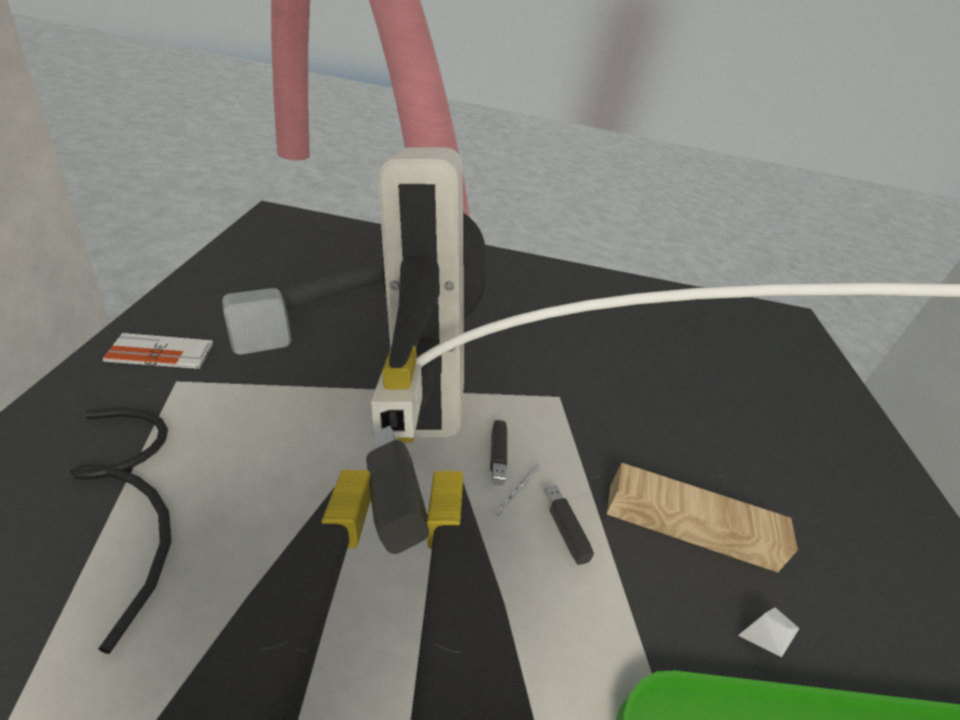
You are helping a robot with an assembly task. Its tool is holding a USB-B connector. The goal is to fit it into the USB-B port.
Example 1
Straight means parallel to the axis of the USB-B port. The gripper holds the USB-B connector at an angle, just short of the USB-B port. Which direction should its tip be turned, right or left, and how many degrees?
Right, 12.6 degrees

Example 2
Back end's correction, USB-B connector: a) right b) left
b

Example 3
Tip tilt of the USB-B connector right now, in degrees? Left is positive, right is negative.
+12.6°

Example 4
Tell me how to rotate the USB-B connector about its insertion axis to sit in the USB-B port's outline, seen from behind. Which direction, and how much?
Clockwise, 21.6 degrees

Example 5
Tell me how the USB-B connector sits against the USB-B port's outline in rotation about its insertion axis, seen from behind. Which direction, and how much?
Counterclockwise, 21.6 degrees

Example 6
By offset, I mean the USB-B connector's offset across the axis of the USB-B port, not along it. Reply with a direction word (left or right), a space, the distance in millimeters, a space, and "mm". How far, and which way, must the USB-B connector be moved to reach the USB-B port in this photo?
right 1 mm

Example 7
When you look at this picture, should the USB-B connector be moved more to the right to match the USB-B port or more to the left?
right

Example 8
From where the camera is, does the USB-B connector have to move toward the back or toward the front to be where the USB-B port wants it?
back

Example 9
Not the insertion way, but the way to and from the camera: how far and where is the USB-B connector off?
2 mm too close to the camera

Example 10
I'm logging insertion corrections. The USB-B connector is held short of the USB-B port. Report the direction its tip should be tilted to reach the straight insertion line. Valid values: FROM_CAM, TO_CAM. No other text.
TO_CAM

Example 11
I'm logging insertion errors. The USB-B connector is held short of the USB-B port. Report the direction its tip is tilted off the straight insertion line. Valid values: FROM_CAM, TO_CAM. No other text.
FROM_CAM

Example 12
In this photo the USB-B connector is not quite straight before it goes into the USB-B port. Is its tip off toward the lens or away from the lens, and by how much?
Away from the lens, 11.2°
